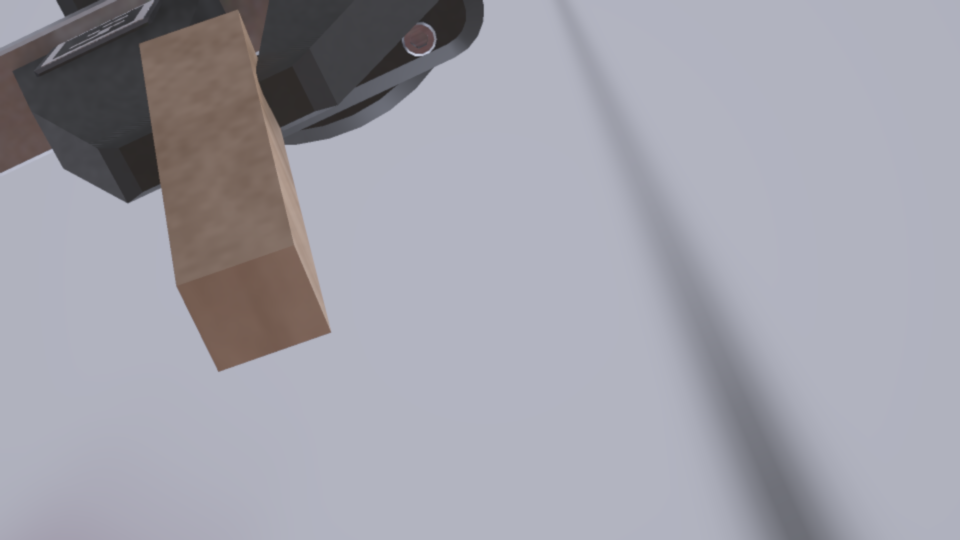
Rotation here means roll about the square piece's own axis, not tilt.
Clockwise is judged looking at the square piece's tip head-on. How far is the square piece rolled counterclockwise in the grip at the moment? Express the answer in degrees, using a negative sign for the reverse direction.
-7
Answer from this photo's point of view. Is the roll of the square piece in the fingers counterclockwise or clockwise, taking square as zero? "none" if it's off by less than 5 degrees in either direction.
clockwise
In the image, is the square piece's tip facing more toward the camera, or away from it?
toward
